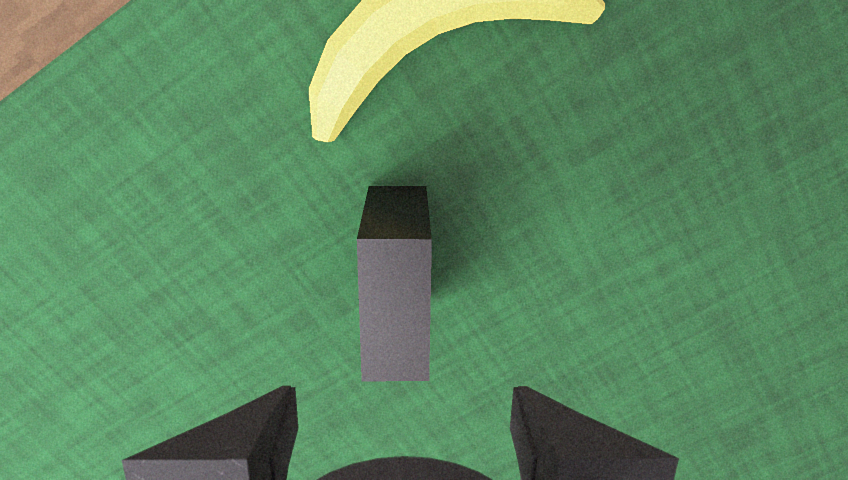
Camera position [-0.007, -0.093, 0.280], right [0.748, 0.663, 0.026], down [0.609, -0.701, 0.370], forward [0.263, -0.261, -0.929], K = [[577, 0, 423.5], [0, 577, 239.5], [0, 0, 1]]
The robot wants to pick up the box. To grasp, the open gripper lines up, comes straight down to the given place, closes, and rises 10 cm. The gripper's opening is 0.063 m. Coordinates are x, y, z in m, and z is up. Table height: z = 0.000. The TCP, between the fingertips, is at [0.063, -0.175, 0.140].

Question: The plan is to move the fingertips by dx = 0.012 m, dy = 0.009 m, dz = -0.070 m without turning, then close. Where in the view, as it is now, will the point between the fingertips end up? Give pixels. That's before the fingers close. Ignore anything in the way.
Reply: [443, 299]

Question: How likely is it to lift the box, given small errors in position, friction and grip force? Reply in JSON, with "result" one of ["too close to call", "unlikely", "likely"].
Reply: {"result": "unlikely"}
